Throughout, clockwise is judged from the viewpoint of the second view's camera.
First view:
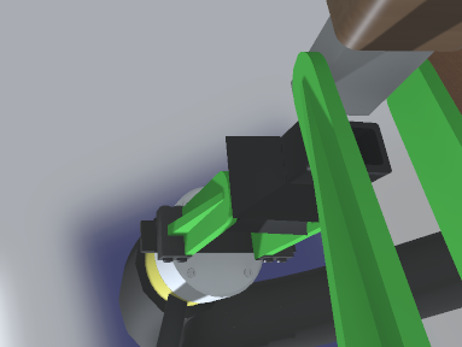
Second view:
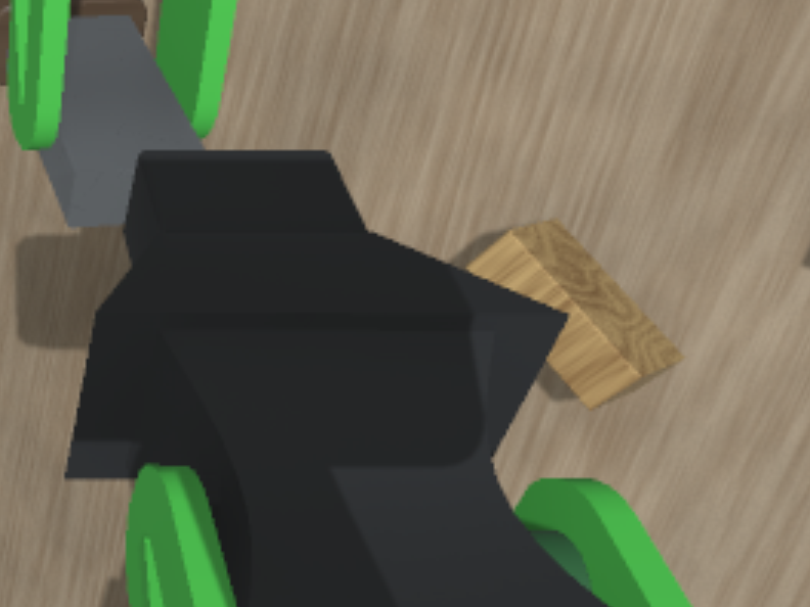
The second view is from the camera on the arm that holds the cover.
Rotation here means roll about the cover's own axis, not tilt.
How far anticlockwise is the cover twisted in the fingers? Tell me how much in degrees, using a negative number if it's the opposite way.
2
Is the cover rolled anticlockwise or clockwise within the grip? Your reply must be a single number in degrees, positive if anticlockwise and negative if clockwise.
2
